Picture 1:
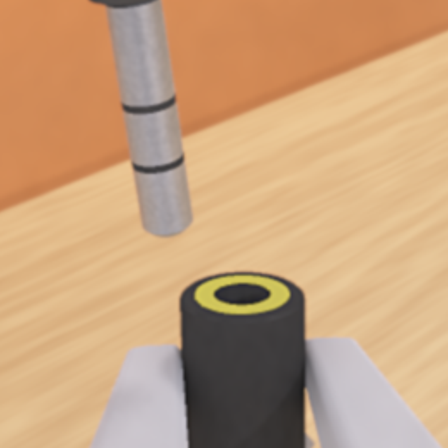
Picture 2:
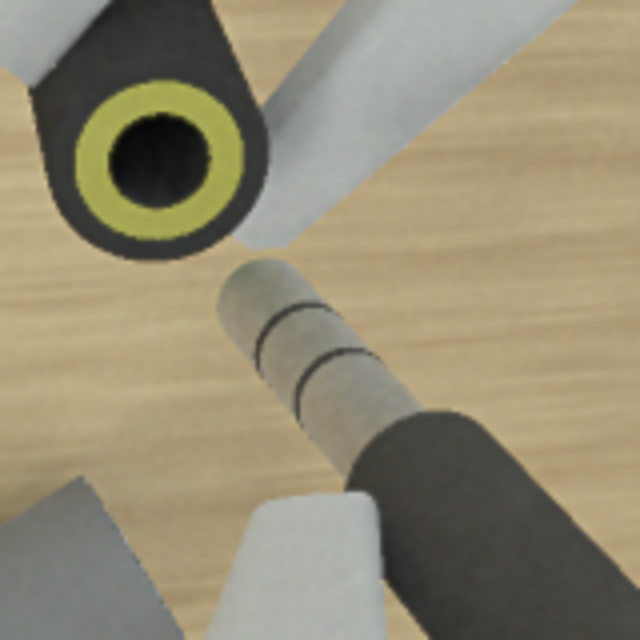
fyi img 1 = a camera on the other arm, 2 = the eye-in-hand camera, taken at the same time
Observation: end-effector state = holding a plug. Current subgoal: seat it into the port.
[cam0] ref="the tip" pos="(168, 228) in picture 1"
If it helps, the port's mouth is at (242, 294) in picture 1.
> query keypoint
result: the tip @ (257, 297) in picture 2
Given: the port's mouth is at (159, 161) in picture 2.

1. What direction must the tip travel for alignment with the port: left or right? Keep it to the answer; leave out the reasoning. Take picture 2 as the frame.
Left
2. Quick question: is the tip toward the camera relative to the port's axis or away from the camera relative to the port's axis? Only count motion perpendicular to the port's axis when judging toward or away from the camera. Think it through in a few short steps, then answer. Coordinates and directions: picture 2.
Picture 2: tip at (257, 297), port at (159, 161)
Picture 1: tip at (168, 228), port at (242, 294)
Let g be the gap along the axis, d the offset away from picture 2's camera, and s the offset to the right in picture 2
s ≈ 3.2 mm
In picture 2 it looks 10.7 mm out along the axis: 0.38 g + 0.93 d - 0.02 s = 10.7
In picture 1 it looks 8.0 mm out along the axis: 0.92 g + 0.18 d - 0.35 s = 8.0
Solving: g = 8.3 mm, d = 8.2 mm
Answer: Away
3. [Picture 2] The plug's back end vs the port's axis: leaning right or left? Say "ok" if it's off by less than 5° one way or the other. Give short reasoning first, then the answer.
Tip at (257, 297)
30 mm back along its center line: (424, 490)
If it were straight, that would be at (339, 514)
The difference has a component of 89.0 px right
At about 17.73 px/mm, that's 89.0 / 17.73 = 5.0 mm
Its back end leans asin(5.0 / 30) = 10° that way, so its tip points left
Answer: Right
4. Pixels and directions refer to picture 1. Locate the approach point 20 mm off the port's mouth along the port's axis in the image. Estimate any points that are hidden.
(239, 137)
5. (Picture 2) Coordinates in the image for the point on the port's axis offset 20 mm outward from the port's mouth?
(197, 278)
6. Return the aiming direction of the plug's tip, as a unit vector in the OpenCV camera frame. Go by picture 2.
[-0.37, -0.28, 0.89]
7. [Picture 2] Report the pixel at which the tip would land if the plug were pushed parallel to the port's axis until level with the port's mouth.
(239, 248)
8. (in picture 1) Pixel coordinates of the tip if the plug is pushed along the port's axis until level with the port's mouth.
(171, 292)
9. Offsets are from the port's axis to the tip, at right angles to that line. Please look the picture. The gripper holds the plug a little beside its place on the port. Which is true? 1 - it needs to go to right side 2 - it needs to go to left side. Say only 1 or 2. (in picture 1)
1
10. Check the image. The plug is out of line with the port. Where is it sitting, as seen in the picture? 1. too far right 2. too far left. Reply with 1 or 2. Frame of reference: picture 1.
2
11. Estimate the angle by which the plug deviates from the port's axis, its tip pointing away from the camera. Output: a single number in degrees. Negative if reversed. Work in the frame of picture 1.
8
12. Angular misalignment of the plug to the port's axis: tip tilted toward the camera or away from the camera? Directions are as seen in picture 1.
Away
